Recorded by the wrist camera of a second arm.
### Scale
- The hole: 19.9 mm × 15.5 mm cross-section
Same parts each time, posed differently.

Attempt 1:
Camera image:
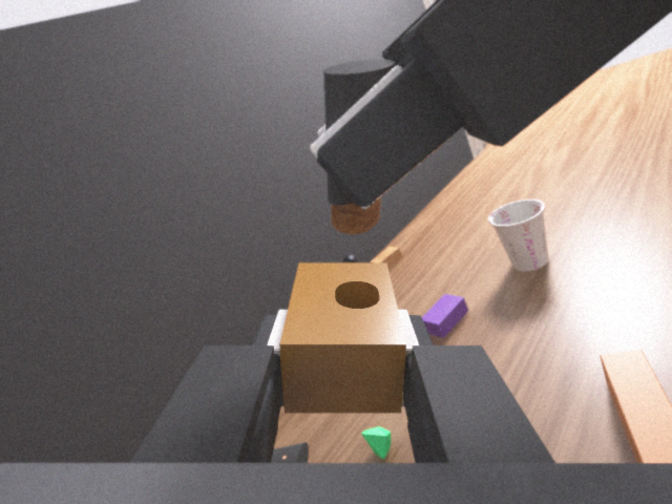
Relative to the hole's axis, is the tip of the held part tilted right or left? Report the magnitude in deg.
Left, 1 degree
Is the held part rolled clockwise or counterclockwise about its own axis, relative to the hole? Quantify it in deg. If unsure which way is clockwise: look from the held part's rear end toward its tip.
Clockwise, 32 degrees
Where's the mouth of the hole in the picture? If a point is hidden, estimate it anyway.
(357, 294)

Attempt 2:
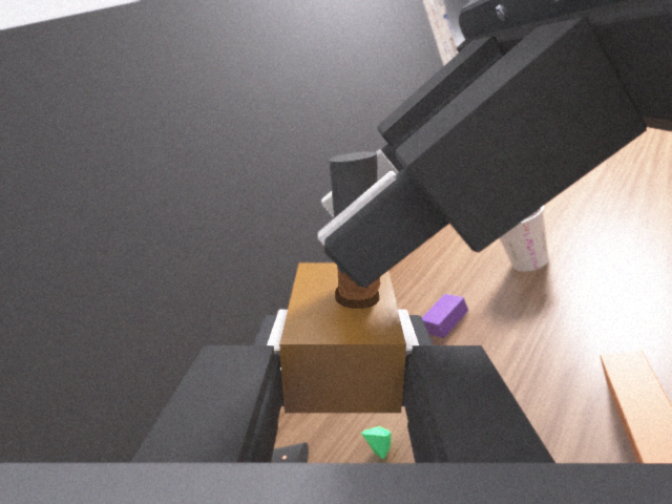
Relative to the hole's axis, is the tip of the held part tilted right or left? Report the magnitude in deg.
Right, 3 degrees
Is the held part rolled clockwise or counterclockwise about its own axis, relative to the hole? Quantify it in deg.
Clockwise, 19 degrees
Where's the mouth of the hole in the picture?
(357, 294)

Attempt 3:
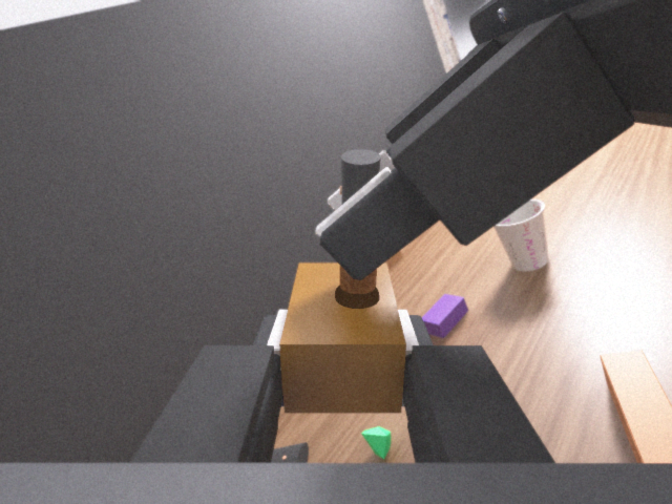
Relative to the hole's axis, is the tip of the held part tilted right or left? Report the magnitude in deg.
0 degrees
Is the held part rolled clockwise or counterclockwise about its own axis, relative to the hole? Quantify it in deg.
Clockwise, 3 degrees
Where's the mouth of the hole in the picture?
(357, 294)

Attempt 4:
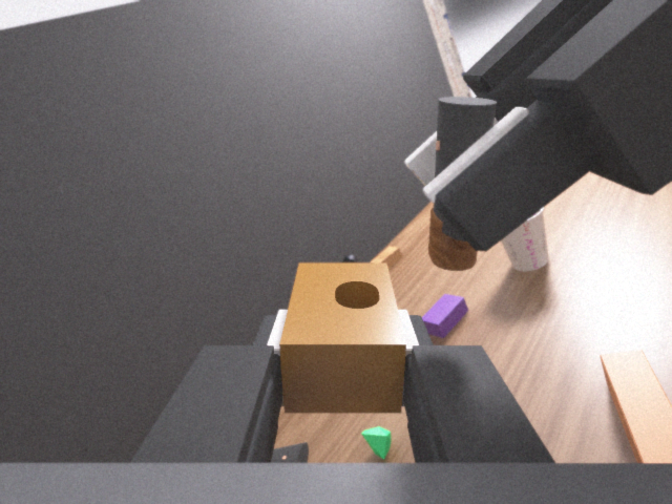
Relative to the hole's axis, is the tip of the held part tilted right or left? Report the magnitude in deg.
Right, 1 degree
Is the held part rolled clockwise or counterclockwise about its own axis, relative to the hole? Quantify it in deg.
0 degrees
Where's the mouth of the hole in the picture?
(357, 294)

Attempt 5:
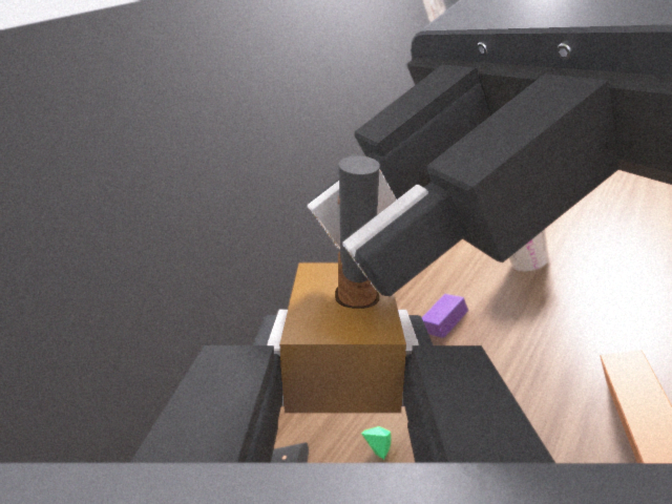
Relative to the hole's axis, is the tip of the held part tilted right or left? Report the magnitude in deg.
0 degrees
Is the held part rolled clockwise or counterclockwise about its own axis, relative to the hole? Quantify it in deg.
0 degrees
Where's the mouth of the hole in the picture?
(357, 294)

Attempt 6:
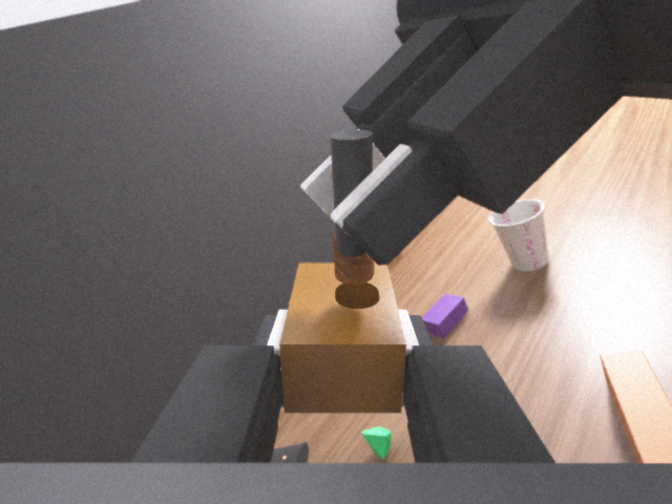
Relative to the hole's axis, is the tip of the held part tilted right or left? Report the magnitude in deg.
Right, 2 degrees
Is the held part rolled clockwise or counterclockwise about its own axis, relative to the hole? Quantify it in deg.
Clockwise, 5 degrees
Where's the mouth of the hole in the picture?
(357, 294)

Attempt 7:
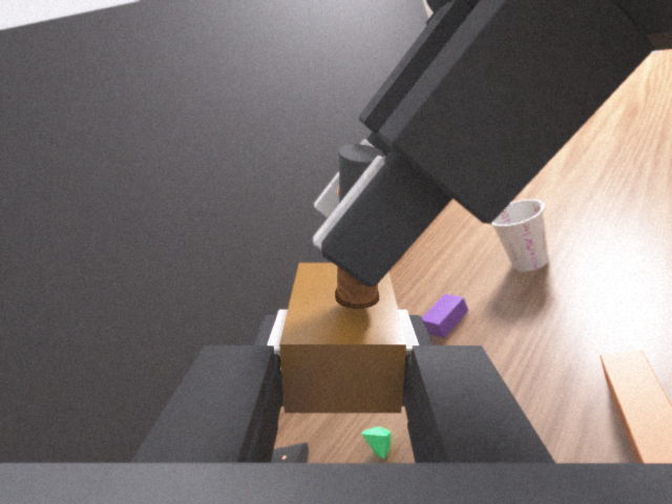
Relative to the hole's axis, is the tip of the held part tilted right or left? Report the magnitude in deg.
Left, 1 degree
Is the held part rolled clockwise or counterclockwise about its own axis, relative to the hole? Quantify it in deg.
Counterclockwise, 3 degrees
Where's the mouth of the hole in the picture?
(357, 294)

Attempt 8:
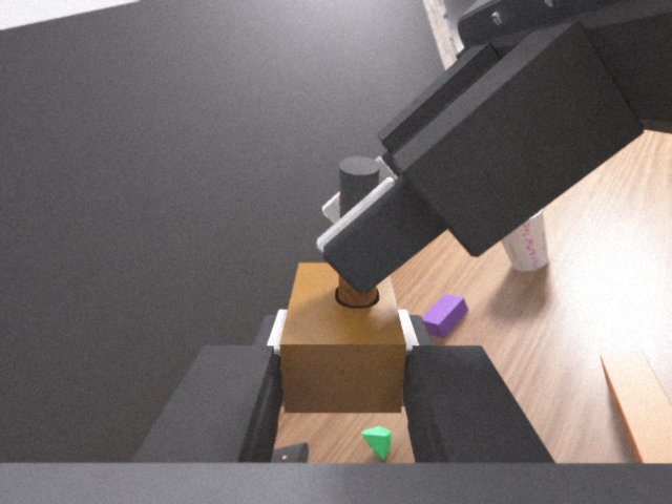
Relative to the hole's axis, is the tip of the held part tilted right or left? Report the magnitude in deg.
0 degrees
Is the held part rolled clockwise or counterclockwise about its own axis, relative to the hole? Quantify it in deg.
0 degrees
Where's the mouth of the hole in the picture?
(357, 294)
